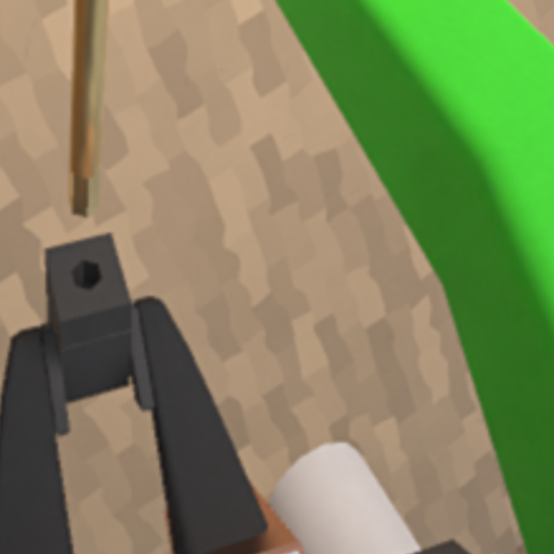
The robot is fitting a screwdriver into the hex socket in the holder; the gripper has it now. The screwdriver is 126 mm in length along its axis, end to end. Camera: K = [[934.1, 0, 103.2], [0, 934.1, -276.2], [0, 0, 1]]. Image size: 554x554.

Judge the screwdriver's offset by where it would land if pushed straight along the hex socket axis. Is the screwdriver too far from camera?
Yes

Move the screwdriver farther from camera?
No

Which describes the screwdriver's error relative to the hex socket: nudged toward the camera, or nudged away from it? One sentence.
It's nudged away from the camera.

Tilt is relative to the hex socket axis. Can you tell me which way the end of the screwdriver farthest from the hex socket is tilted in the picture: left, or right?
Right

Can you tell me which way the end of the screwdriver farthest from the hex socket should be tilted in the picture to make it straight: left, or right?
Left

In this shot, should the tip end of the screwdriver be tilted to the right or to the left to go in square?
It should be tilted to the right.
